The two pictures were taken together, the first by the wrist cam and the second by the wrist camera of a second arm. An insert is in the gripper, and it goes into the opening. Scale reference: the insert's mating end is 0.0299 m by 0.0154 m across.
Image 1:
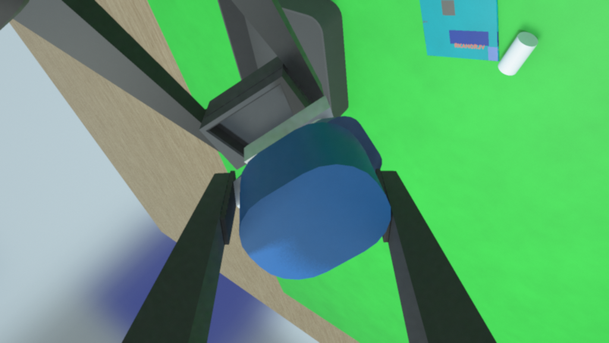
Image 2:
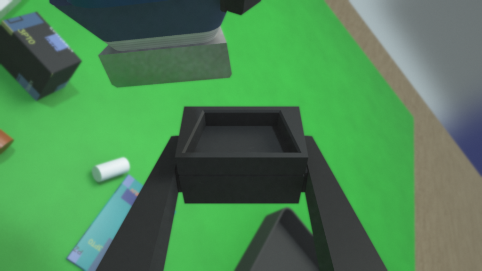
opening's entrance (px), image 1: [257, 126]
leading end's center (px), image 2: [177, 66]
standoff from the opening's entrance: 22.0 mm
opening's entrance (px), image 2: [241, 130]
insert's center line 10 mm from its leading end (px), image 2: [166, 30]

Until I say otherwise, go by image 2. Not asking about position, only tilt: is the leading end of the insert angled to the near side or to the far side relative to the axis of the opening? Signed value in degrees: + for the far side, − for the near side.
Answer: -1.4

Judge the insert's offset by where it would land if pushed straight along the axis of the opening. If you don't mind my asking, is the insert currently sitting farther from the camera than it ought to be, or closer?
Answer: farther

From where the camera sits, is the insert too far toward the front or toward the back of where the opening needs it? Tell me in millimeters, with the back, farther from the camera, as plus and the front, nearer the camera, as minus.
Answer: +3.2 mm
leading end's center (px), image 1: [297, 138]

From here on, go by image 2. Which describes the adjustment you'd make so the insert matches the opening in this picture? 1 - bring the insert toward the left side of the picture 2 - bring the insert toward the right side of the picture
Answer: 2
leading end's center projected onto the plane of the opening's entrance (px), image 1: [297, 106]
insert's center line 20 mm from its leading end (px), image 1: [304, 172]

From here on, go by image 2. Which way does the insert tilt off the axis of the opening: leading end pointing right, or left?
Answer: right
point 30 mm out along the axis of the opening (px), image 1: [250, 175]
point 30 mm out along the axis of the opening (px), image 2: [241, 41]
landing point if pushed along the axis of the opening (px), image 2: [186, 126]

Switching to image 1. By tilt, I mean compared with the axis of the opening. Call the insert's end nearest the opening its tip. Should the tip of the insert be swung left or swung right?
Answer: It should be swung right.
